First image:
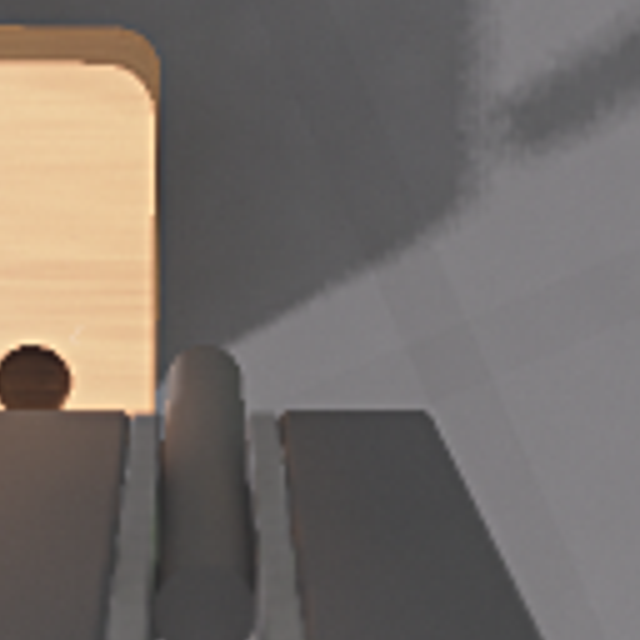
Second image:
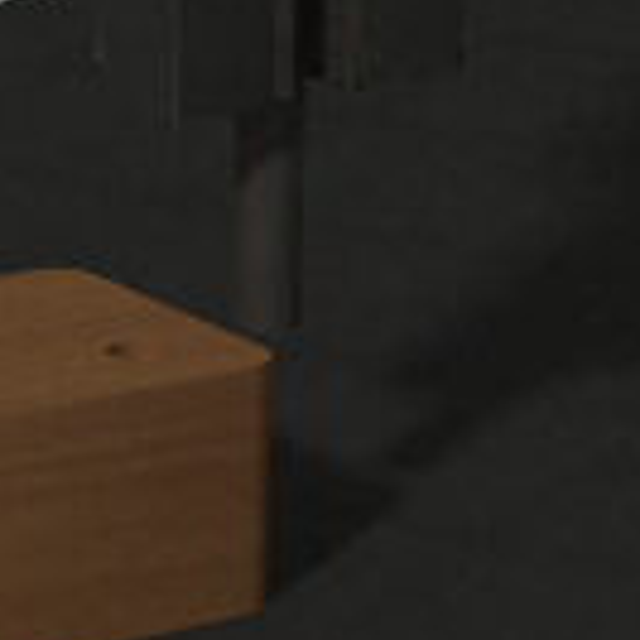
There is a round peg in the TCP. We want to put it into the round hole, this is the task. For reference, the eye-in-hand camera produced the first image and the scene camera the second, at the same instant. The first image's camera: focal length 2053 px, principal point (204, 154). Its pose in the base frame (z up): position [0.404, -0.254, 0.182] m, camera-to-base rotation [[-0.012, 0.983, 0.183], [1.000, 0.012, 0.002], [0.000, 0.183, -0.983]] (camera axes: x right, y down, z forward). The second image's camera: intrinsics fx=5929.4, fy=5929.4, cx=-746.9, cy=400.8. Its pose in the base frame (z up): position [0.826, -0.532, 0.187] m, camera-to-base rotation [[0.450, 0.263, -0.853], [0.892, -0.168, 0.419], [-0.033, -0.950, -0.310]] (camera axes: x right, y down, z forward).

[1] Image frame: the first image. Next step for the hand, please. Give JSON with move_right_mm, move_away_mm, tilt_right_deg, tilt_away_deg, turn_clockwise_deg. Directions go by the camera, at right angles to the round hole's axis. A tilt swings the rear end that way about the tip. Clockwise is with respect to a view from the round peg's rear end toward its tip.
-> {"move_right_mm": -12.4, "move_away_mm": 1.9, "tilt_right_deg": 0, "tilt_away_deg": 0, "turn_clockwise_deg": 0}
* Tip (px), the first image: (205, 381)
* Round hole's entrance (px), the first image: (32, 382)
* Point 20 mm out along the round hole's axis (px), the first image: (6, 475)
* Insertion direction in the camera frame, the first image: [0.00, -0.18, 0.98]
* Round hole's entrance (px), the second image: (142, 350)
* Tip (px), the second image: (266, 322)
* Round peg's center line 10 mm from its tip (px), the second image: (269, 205)
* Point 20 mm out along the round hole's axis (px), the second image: (145, 111)
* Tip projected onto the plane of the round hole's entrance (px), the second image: (266, 324)
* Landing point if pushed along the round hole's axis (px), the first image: (205, 380)
